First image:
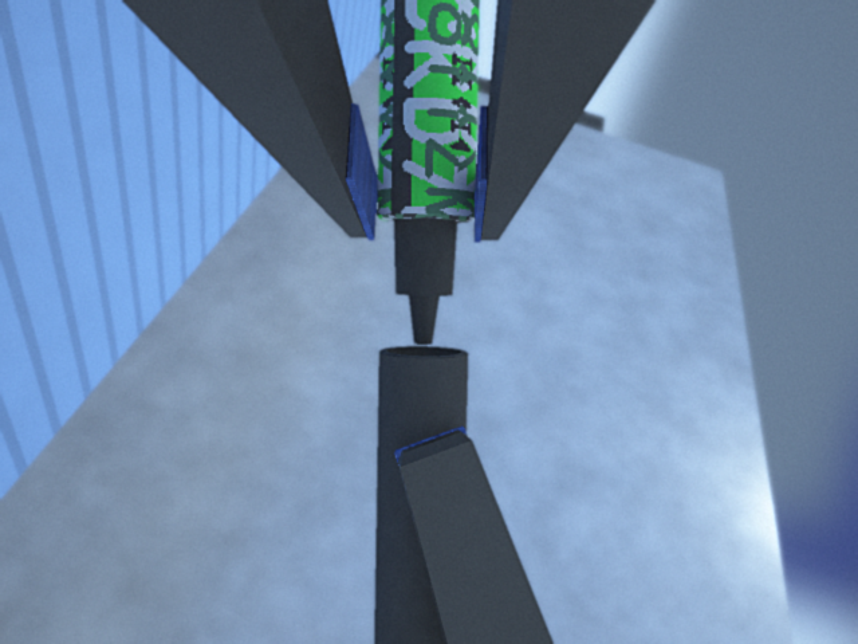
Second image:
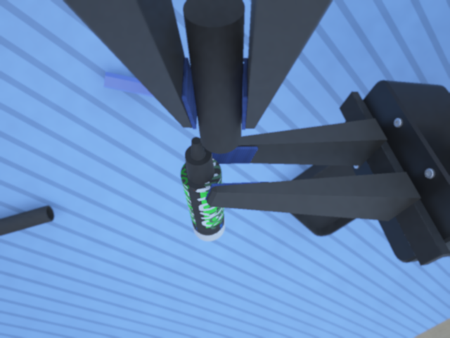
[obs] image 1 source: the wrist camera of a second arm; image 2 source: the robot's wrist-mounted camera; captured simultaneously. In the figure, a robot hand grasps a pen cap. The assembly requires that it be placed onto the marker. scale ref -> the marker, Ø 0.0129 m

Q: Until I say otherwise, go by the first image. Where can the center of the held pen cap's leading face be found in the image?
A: (423, 350)
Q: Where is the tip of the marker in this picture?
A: (423, 343)
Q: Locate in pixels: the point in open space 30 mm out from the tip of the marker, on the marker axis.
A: (419, 489)
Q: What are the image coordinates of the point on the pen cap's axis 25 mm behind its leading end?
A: (420, 482)
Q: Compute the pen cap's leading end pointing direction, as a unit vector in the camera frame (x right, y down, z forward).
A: [0.02, -1.00, -0.07]
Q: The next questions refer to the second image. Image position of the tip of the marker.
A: (196, 140)
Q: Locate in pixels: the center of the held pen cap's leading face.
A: (220, 137)
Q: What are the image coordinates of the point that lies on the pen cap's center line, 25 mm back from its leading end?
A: (218, 93)
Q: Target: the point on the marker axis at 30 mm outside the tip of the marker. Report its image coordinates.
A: (187, 86)
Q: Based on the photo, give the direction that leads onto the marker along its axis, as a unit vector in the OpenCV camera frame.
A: [0.02, 0.54, 0.84]
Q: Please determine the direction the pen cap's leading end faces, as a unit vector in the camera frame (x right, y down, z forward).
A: [0.02, 0.54, 0.84]
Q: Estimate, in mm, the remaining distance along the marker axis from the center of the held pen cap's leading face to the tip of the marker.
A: 0 mm
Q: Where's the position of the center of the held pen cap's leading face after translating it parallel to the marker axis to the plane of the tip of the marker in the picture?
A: (220, 137)
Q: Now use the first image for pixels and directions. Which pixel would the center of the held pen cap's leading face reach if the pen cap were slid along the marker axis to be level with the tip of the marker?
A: (423, 350)
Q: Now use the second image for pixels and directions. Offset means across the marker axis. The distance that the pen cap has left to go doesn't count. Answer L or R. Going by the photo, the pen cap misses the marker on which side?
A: R
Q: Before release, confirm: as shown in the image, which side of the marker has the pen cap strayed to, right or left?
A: Right
